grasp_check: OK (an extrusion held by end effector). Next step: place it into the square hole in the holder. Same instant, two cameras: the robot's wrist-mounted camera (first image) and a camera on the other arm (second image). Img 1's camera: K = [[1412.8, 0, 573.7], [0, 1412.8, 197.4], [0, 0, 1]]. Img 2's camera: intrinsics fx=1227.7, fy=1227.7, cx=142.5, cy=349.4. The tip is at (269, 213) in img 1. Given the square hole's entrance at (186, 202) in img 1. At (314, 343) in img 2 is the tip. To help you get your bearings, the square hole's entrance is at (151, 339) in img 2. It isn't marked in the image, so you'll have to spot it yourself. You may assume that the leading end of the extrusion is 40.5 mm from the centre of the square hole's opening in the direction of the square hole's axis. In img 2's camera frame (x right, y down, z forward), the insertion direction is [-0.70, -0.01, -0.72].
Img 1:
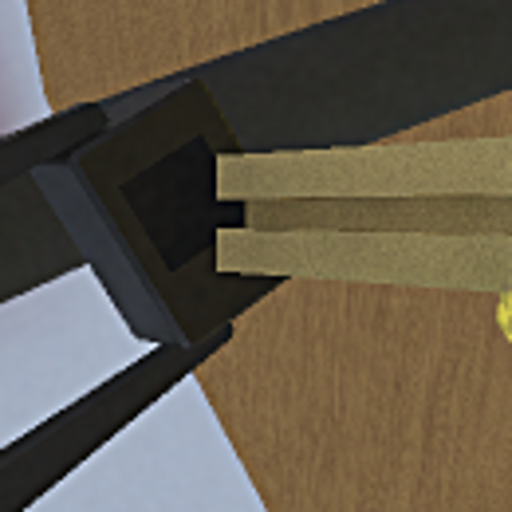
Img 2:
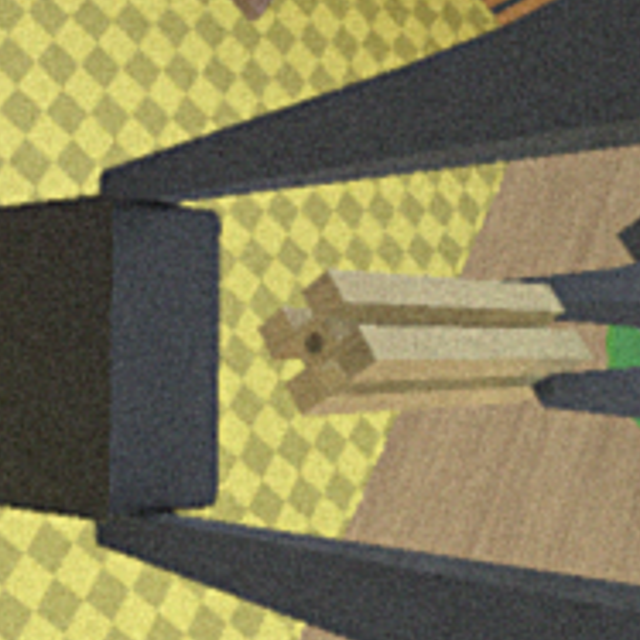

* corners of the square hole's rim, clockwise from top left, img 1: (118, 186), (201, 133), (250, 218), (171, 273)
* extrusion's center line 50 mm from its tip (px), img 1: (421, 214)
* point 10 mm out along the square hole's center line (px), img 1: (208, 203)
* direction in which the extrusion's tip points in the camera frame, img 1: [-0.63, 0.01, 0.78]
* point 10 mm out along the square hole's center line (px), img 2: (192, 340)
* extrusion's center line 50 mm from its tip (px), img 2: (454, 343)
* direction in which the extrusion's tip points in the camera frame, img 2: [-0.70, 0.00, -0.71]
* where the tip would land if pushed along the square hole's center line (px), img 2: (166, 339)
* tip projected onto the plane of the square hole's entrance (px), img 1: (173, 211)
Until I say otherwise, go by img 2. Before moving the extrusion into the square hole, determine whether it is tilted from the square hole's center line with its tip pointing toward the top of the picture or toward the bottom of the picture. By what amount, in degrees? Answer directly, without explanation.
down, 1°
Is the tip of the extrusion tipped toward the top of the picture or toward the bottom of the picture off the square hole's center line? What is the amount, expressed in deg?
down, 1°
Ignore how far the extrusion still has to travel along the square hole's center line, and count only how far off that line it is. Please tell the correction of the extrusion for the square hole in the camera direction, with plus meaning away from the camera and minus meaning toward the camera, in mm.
+3 mm
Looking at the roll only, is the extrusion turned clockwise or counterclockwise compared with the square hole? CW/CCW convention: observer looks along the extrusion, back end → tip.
clockwise
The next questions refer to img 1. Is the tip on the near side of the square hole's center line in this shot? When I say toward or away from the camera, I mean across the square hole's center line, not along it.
yes
